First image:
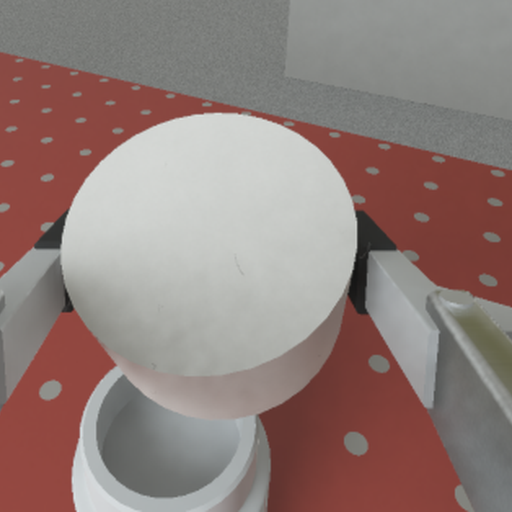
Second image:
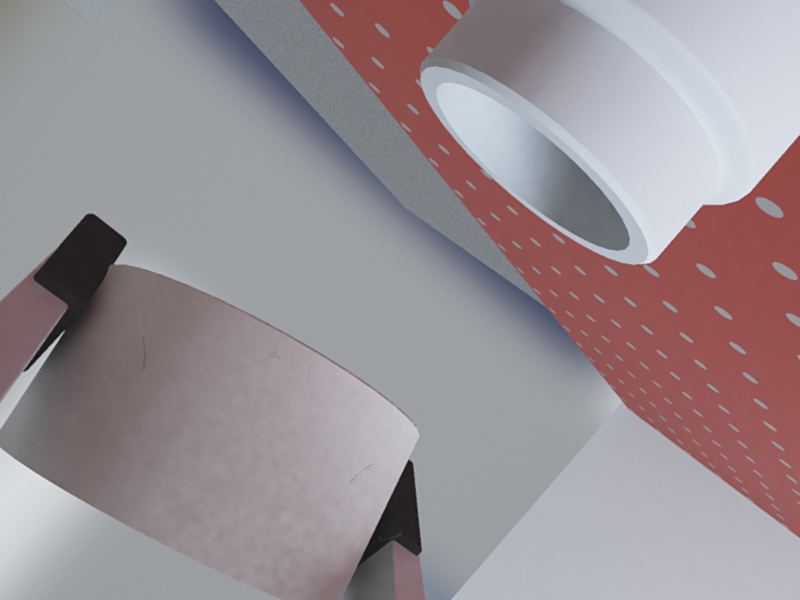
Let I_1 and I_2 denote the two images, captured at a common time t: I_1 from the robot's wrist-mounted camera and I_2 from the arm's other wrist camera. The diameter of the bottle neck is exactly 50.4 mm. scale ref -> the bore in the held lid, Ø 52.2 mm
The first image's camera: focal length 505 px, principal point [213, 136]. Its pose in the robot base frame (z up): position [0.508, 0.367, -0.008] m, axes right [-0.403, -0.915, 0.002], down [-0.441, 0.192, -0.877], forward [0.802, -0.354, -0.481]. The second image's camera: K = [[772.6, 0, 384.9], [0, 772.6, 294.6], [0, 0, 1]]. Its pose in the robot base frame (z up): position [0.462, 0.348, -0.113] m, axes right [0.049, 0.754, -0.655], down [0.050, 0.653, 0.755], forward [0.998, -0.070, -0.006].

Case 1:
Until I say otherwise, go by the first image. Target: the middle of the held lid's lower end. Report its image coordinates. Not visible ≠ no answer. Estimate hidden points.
[220, 285]

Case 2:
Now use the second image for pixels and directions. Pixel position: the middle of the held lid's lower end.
[264, 358]

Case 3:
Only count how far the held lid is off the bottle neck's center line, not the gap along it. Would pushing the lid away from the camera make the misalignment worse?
No

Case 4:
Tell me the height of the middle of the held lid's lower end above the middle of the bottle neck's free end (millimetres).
52.1

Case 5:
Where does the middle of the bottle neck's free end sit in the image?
[529, 170]

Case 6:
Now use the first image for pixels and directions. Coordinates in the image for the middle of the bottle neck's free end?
[170, 417]

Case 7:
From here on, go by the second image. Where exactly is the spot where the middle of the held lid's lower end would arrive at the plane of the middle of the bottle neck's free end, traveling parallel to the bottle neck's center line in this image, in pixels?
[477, 112]

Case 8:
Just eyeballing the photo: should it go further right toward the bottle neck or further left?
It should go further right.

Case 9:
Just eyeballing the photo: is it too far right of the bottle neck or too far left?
It's too far left.

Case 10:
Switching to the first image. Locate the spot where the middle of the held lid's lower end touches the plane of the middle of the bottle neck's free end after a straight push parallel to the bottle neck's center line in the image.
[219, 422]

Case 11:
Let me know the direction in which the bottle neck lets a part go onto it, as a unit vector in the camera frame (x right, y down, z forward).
[0.00, 0.88, 0.48]

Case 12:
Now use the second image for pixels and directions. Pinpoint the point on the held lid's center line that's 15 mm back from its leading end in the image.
[216, 442]

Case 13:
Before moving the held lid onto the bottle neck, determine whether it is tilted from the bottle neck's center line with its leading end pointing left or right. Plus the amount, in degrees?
12.5° left

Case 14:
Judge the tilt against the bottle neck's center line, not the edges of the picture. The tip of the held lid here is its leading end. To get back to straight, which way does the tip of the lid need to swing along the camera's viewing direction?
Toward the camera

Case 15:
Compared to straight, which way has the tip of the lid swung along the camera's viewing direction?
Away from the camera

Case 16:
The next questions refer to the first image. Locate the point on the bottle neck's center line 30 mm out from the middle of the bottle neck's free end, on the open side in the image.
[165, 345]

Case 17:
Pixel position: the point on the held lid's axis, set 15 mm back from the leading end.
[213, 254]
